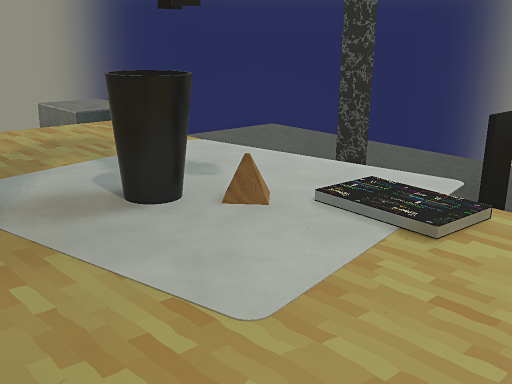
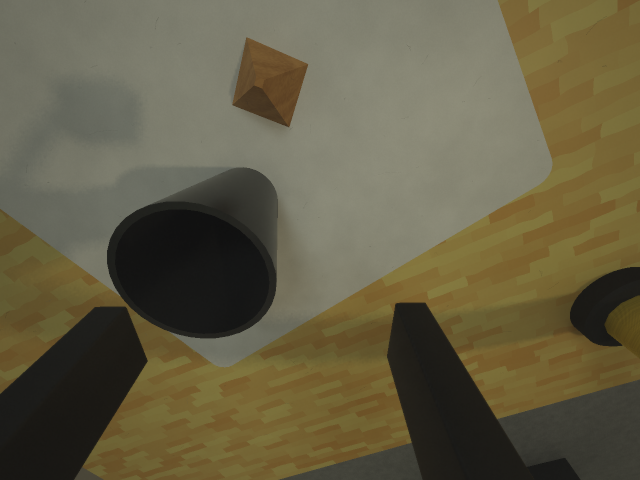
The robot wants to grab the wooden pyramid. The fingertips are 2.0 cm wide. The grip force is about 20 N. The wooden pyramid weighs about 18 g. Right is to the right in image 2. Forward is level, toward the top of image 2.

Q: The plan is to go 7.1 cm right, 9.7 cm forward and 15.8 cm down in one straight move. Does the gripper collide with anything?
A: No
